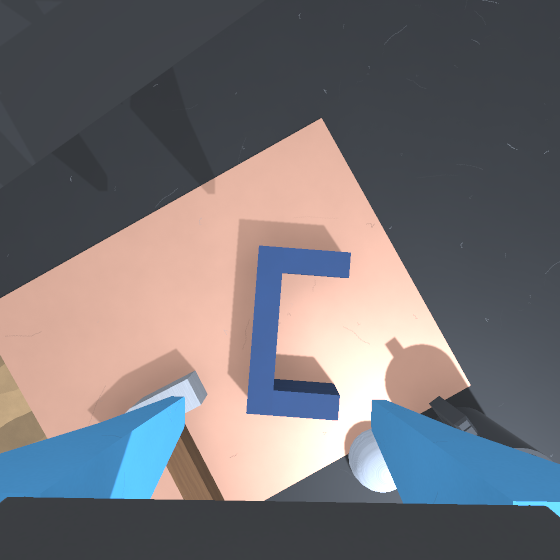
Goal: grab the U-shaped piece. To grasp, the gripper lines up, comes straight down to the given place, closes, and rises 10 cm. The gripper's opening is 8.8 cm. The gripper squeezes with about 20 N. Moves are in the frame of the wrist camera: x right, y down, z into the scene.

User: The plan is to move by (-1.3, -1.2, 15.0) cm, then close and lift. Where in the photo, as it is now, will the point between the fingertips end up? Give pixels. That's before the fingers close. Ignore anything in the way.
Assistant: (264, 333)

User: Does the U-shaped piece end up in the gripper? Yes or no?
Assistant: Yes

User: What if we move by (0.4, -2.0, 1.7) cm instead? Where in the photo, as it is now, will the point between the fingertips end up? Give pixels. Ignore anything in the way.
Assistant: (285, 361)

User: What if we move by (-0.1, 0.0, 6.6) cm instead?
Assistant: (277, 372)

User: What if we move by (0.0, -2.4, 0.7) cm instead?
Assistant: (278, 358)

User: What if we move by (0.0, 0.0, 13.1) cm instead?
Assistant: (278, 350)
